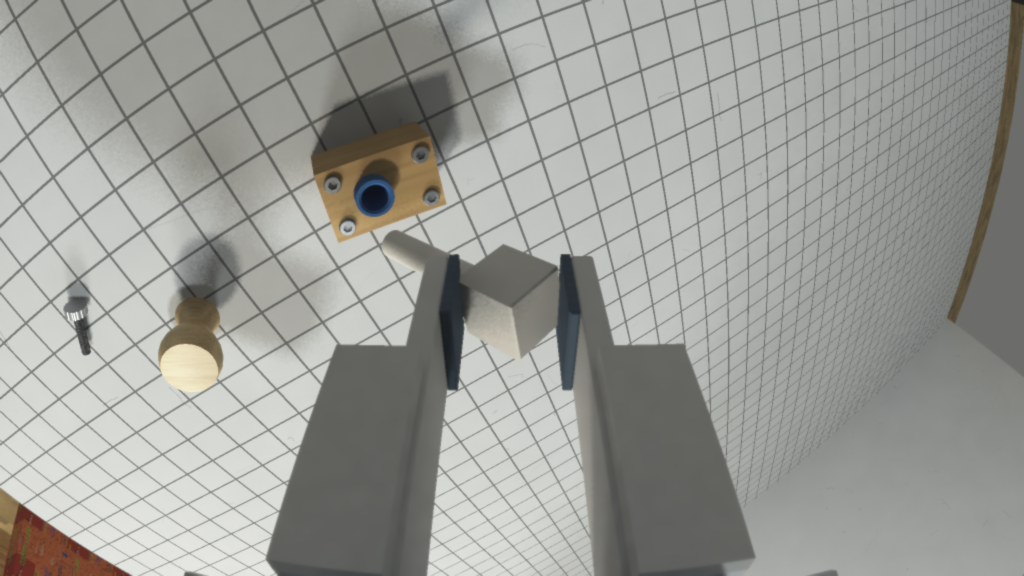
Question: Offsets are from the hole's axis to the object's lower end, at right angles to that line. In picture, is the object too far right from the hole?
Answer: No

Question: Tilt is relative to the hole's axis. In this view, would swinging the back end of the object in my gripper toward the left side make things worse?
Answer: No

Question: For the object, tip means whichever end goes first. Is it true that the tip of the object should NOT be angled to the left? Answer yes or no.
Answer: yes

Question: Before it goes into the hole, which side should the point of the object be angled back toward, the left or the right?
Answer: It should be angled back toward the right.
